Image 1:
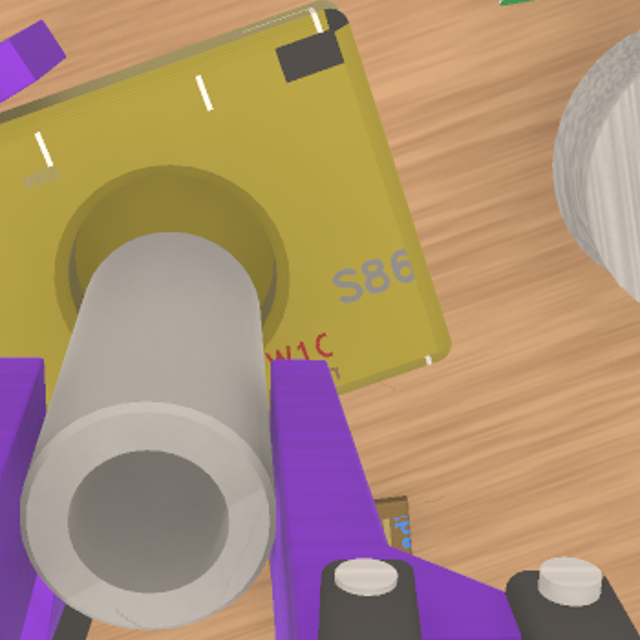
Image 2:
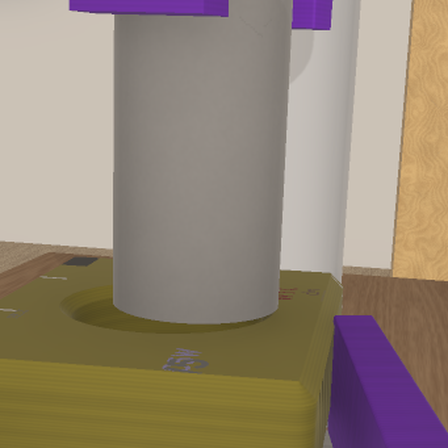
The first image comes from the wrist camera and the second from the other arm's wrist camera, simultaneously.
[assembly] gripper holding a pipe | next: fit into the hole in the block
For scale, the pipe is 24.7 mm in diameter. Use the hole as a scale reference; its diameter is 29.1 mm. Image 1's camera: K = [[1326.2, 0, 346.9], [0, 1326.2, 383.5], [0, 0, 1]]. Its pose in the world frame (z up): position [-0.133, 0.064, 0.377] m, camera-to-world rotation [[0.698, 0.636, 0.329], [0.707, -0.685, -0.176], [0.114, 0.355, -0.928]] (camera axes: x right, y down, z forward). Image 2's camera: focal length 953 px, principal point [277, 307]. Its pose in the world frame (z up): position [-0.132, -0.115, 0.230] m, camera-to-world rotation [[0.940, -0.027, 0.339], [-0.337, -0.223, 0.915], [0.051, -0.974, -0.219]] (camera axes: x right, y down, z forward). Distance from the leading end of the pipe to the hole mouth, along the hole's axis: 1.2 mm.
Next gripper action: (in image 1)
Shift the pipe 5 mm toward the viewer. Then push it straight in.
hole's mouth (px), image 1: [173, 281]
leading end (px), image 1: [172, 317]
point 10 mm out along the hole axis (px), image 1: [170, 302]
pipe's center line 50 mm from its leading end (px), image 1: [155, 469]
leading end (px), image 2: [196, 302]
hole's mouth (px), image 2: [168, 305]
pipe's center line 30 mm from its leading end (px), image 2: [201, 97]
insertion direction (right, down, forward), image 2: [-0.04, 0.97, 0.24]
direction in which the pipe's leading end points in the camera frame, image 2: [-0.05, 0.97, 0.25]
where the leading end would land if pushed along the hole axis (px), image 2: [195, 309]
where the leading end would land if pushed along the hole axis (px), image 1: [172, 315]
